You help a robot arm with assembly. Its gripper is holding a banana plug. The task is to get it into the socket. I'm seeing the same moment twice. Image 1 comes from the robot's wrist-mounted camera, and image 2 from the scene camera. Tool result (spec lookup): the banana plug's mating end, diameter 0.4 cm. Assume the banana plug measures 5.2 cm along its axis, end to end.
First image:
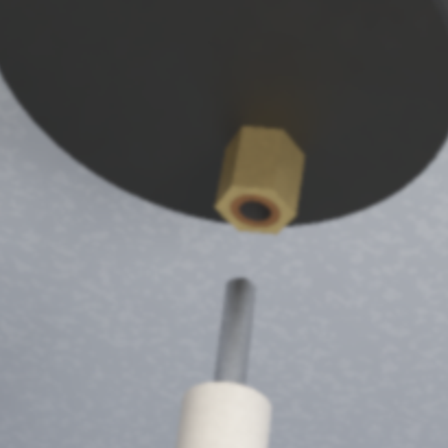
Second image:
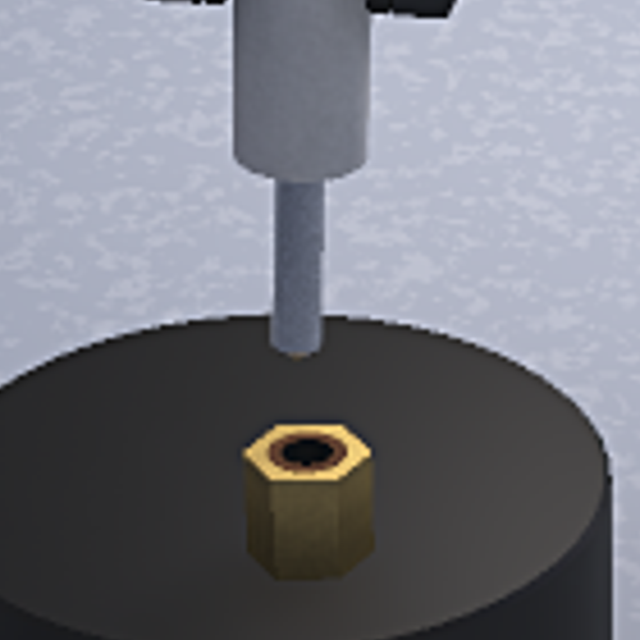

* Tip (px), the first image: [241, 283]
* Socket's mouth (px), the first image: [255, 211]
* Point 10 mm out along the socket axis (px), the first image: [244, 275]
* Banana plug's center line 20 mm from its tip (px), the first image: [225, 420]
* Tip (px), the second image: [296, 349]
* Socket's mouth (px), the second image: [307, 452]
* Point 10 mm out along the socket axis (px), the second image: [303, 348]
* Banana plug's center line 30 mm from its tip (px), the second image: [302, 17]
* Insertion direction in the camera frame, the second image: [-0.04, 0.86, 0.50]
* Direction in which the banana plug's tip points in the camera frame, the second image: [-0.09, 0.88, 0.47]
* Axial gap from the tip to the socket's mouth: 1.05 cm
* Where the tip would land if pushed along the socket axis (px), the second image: [301, 460]
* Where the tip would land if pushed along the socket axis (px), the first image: [252, 216]
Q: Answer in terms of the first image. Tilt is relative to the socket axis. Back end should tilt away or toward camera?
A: away
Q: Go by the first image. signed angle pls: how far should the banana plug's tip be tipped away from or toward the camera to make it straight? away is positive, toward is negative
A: -2°
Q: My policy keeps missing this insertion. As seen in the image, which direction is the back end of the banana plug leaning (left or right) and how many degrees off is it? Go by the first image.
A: Right, 2 degrees
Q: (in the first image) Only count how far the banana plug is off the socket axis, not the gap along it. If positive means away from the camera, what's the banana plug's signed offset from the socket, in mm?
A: +1.3 mm
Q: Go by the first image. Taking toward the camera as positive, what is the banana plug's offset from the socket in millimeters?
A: -1.3 mm
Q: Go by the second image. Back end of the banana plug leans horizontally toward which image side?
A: Right
